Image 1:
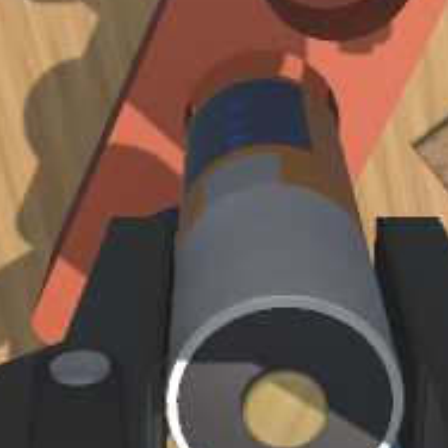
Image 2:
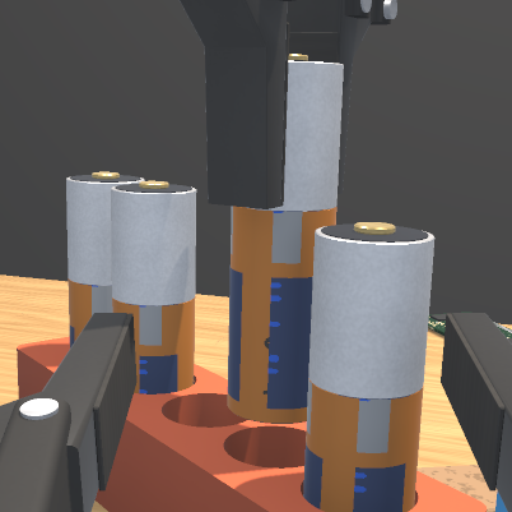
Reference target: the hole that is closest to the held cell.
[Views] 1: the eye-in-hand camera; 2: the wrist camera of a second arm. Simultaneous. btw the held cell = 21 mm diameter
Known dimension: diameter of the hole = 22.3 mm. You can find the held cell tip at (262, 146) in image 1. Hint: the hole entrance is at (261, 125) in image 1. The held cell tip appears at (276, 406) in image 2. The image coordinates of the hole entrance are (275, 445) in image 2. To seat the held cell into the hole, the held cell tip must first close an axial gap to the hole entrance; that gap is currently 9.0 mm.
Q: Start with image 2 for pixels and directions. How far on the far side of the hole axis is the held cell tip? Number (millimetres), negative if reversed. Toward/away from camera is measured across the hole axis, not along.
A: -0.2
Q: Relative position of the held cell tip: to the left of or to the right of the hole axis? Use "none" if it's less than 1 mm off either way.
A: none
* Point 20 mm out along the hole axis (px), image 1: (266, 173)
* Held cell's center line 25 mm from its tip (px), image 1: (268, 214)
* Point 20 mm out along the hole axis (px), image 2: (278, 355)
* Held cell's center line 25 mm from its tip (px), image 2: (281, 290)
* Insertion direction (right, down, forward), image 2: [-0.03, 0.97, 0.22]
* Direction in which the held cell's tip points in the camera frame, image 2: [-0.03, 0.97, 0.22]
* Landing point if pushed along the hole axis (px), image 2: (275, 446)
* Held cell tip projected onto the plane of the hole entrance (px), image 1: (260, 125)
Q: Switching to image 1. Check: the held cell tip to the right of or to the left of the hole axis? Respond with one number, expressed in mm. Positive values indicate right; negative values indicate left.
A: -0.2
